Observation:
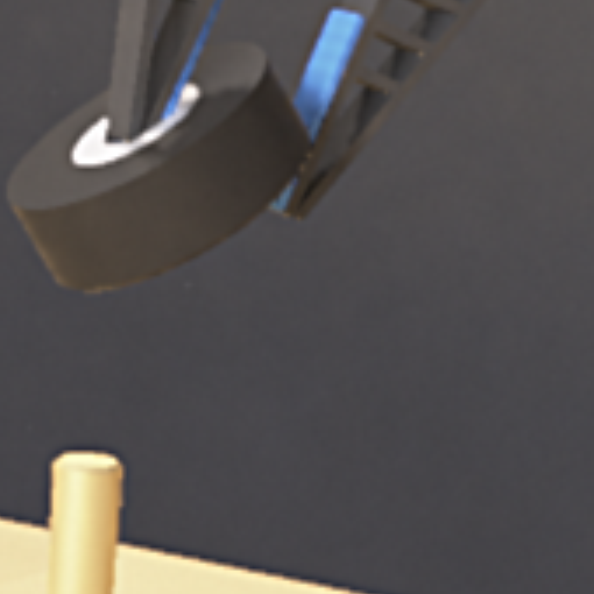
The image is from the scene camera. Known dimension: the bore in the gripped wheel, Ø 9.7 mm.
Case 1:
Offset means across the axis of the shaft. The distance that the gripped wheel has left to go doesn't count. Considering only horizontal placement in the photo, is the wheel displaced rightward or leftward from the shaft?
It's displaced rightward.

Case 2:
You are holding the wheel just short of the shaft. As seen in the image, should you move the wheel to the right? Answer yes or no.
No

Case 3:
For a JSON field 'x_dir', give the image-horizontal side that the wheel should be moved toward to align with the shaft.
left

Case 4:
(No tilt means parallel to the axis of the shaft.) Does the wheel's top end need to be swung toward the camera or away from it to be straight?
The top end needs to be swung away from the camera.

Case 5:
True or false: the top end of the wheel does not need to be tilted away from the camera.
False

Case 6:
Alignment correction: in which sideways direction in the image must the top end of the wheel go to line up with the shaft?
Right

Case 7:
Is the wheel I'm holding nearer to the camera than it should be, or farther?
It's nearer than it should be.

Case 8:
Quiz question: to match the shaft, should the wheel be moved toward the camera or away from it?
Away from it

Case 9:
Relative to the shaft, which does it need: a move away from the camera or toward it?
away
